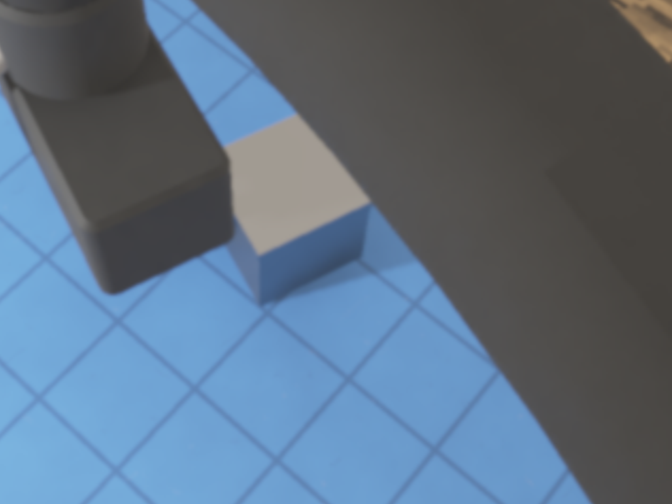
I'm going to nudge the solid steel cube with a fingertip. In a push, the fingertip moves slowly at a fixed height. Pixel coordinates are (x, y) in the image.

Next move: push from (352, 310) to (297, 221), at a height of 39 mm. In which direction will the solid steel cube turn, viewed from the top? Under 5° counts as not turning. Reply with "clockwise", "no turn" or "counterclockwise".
no turn
